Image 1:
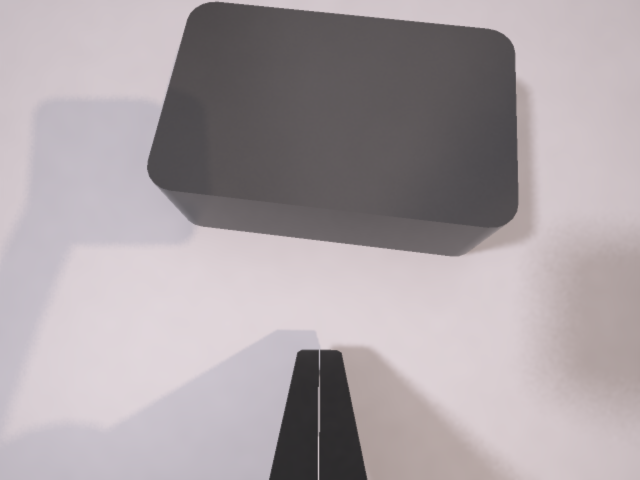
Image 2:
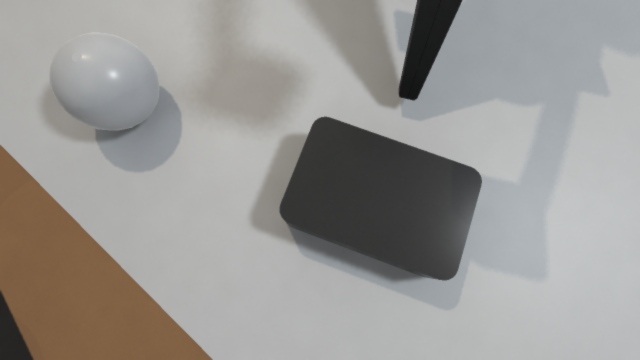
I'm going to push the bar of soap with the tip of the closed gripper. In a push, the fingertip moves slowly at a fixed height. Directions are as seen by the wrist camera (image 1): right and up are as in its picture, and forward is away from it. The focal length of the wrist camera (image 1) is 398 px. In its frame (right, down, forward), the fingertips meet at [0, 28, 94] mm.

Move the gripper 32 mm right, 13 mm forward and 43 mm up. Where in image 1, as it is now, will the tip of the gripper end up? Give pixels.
[437, 184]

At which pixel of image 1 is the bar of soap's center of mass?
[337, 132]

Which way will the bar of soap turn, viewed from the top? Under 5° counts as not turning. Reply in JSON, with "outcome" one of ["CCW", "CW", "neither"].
{"outcome": "CCW"}

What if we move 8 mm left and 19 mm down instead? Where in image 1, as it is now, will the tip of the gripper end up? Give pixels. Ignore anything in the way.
[284, 440]
